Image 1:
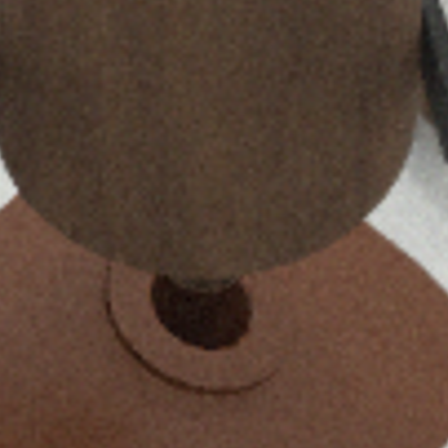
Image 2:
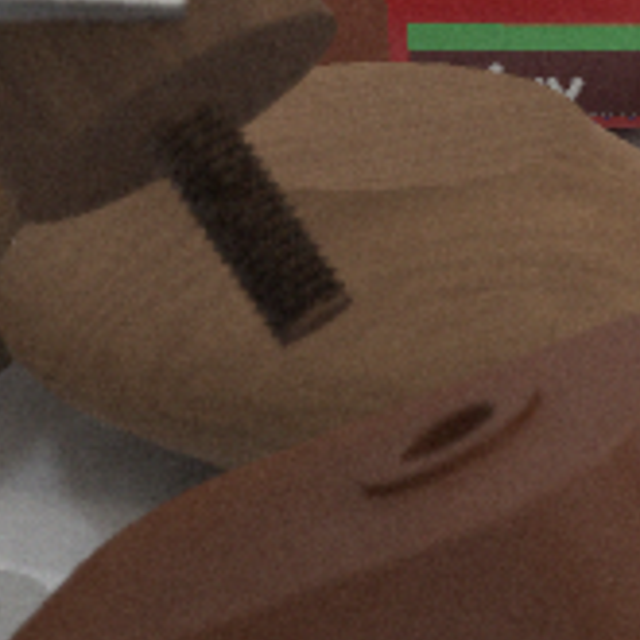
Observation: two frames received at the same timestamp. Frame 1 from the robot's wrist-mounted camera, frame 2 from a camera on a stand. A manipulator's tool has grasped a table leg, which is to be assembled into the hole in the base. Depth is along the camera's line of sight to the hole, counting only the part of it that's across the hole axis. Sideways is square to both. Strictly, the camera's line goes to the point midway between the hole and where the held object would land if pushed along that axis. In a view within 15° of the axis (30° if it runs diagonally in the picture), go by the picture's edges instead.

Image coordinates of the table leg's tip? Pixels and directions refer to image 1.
[204, 253]
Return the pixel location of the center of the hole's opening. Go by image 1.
[203, 301]
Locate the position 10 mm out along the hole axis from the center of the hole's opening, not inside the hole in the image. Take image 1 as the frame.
[241, 237]
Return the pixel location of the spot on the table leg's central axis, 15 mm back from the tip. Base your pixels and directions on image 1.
[204, 144]
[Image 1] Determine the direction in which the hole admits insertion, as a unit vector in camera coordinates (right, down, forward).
[-0.32, 0.63, 0.70]
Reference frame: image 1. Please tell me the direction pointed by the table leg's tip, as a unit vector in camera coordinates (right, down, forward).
[0.00, 0.64, 0.77]
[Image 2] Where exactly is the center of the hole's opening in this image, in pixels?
[445, 431]
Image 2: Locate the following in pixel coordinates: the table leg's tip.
[317, 323]
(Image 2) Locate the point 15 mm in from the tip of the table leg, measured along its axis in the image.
[220, 177]
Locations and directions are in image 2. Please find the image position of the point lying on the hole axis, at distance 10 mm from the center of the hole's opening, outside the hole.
[390, 330]
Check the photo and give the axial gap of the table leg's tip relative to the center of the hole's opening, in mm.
13
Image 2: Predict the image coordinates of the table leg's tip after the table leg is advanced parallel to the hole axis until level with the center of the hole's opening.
[388, 450]
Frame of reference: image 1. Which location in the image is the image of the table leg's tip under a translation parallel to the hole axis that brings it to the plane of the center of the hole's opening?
[155, 336]
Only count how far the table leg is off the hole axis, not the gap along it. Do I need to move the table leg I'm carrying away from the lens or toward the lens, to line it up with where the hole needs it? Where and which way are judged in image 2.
I need to move it toward the lens.
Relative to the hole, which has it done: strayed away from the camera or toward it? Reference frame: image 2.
away
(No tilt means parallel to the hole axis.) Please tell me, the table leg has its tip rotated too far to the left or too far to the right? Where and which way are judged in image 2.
Too far to the right.
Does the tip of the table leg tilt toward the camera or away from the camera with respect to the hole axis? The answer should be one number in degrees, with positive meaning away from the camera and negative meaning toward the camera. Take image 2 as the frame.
-18
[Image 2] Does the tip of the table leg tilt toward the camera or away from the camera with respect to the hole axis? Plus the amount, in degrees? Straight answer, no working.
18° toward
